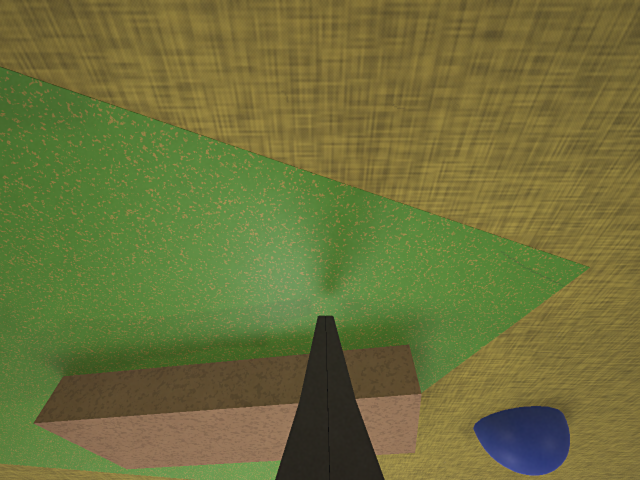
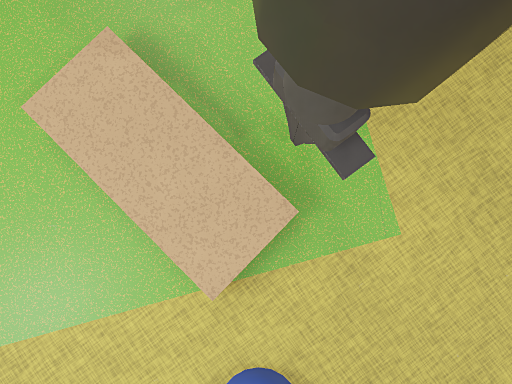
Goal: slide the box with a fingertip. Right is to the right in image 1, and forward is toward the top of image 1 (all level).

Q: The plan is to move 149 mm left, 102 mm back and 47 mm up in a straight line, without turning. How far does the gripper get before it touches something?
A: All the way
